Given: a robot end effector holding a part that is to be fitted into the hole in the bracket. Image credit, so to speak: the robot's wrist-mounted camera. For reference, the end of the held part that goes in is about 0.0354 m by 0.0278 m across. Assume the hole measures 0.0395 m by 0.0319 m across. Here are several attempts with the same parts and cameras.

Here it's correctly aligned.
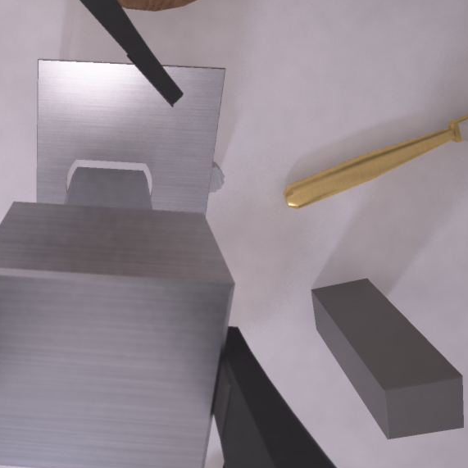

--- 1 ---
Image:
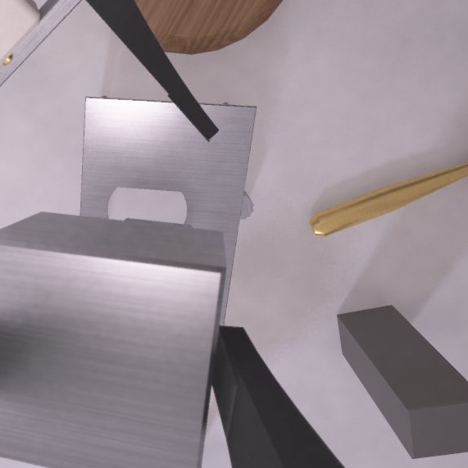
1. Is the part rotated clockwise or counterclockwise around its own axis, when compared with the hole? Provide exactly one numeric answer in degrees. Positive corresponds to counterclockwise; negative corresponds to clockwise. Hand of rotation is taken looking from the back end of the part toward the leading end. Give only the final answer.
0
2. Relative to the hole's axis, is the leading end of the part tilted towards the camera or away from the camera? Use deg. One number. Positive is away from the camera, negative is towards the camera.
9
